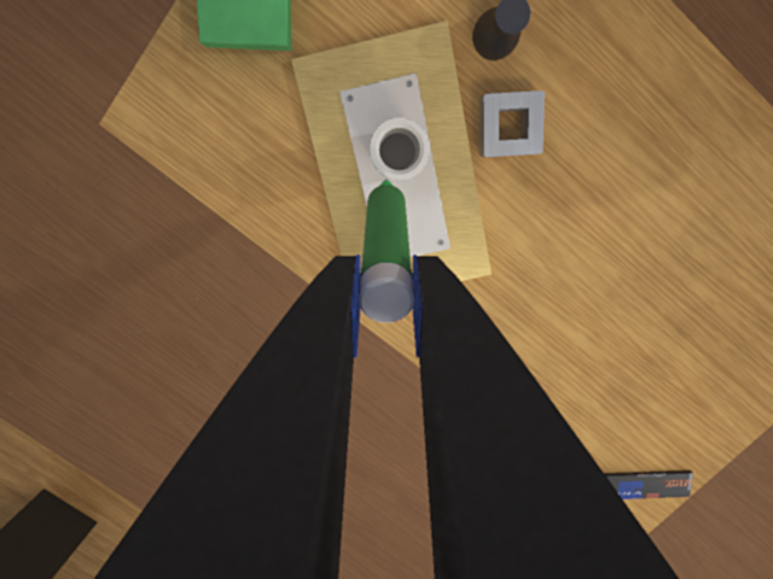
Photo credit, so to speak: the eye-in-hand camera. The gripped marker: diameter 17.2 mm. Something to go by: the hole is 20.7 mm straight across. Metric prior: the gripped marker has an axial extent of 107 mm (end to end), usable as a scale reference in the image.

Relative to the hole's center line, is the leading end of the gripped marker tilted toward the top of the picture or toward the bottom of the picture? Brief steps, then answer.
Leading end at (386, 179)
50 mm back along its center line: (386, 222)
If it were straight, that would be at (387, 182)
The difference has a component of 40.4 px toward the bottom of the picture
At about 2.51 px/mm, that's 40.4 / 2.51 = 16.1 mm
Its upper end leans asin(16.1 / 50) = 19° that way, so its leading end points toward the top of the picture
=> up

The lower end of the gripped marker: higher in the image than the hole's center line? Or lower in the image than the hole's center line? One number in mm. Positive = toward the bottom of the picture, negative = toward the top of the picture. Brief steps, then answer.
Leading end at (386, 179), hole at (399, 149)
Gap along the axis ≈ 2.4 mm
Pushed straight in, it lands at (386, 179)
Its miss has a component of 30.5 px toward the bottom of the picture
Scale that way ≈ 2.06 px/mm
Offset = 30.5 / 2.06 = 14.8 mm
=> 14.8

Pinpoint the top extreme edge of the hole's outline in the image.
(399, 127)

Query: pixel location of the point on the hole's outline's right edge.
(420, 149)

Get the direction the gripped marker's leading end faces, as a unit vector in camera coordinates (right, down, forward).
[0.00, -0.55, 0.83]

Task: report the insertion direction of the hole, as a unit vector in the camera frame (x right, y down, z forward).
[-0.01, -0.25, 0.97]
